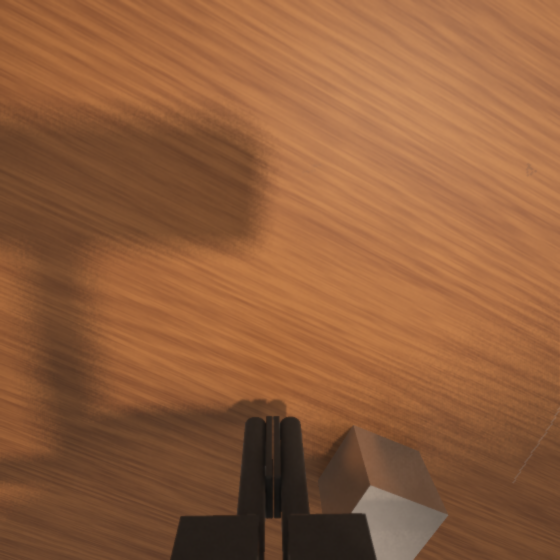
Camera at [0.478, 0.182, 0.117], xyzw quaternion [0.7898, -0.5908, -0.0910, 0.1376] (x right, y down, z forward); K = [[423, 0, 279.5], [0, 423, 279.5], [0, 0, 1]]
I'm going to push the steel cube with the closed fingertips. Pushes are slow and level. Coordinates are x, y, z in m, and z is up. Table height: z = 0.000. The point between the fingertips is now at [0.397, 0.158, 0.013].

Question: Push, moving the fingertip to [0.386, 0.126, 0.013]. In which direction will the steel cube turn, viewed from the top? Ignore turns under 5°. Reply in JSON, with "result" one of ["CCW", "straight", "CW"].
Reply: {"result": "straight"}
